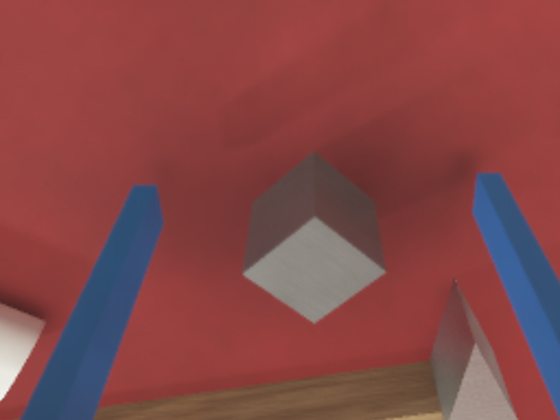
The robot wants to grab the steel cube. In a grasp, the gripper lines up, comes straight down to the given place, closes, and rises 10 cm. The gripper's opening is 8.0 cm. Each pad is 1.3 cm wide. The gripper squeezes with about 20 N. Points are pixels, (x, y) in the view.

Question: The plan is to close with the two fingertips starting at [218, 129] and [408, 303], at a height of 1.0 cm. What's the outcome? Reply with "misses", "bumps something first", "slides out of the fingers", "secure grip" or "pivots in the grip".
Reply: secure grip
